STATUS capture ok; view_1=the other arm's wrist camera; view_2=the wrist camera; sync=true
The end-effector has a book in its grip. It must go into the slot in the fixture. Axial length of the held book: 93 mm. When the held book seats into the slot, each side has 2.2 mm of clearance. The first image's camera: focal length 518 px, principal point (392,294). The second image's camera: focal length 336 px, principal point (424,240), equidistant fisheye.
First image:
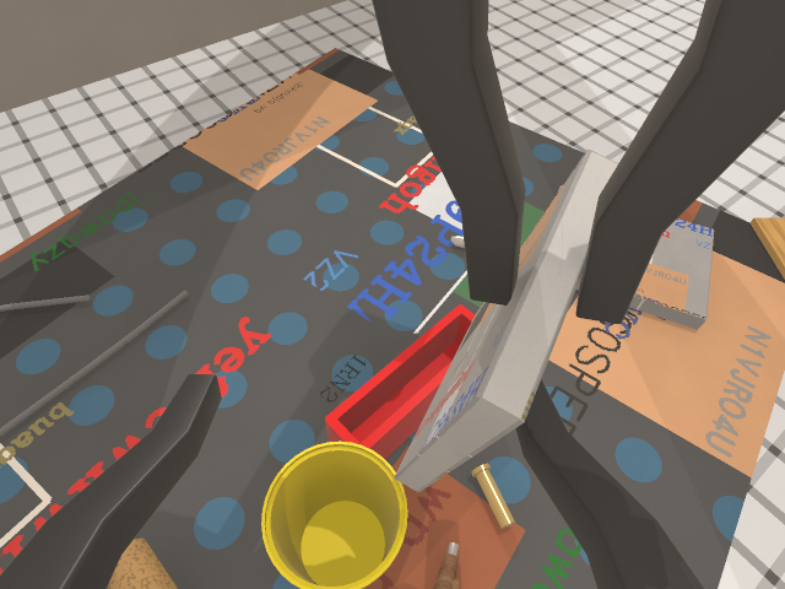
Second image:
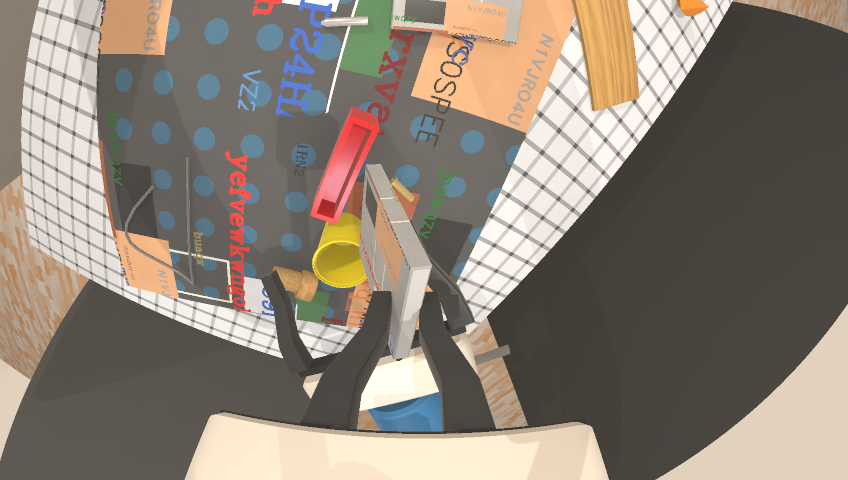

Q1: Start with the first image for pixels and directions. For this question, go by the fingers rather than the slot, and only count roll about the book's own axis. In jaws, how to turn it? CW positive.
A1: -10.3°
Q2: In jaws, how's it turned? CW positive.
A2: +10.3°
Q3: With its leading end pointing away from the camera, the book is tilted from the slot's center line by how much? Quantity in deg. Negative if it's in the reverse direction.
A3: 6.9
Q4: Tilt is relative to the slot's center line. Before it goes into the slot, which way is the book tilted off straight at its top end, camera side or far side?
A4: Camera side
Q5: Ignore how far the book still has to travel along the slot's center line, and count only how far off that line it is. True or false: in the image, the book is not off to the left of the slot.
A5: True
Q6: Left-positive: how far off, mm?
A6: -14.9 mm
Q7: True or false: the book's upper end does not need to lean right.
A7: true
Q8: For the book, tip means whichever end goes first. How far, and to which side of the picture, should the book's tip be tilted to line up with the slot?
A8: 9.2° to the right
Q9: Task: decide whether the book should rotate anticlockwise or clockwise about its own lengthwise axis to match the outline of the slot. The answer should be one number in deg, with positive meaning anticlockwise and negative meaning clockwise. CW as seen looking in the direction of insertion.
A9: -18.9
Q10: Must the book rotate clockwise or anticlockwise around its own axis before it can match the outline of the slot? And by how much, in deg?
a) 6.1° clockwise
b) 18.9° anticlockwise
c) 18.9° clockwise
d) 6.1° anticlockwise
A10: c
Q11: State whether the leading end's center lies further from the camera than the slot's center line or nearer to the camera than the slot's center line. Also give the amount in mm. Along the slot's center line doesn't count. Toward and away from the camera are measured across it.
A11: nearer, 20.0 mm
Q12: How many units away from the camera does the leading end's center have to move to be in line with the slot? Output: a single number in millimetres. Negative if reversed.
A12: 20.0
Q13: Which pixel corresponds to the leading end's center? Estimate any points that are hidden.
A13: (449,394)
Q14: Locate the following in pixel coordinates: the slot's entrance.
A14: (415,372)
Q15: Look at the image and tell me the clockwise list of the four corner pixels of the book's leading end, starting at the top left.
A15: (476,315), (495,324), (417,490), (395,478)
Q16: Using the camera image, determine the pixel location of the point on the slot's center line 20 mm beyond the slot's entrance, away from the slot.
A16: (418,348)
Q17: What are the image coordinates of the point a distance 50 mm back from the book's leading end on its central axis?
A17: (494,341)
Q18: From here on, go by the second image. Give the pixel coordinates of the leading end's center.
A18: (368,211)
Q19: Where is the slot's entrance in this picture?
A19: (342,173)
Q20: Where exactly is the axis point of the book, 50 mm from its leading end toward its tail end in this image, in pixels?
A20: (386,260)
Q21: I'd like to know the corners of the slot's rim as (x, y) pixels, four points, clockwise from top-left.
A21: (353,122), (372,130), (333,218), (316,213)
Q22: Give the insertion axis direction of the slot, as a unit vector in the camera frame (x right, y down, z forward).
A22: [-0.16, -0.58, 0.80]
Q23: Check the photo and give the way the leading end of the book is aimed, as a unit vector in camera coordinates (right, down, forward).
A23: [-0.33, -0.63, 0.70]
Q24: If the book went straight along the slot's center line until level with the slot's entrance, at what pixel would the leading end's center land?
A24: (367,193)
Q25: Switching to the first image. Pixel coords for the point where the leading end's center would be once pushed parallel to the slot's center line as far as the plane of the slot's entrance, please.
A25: (442,422)
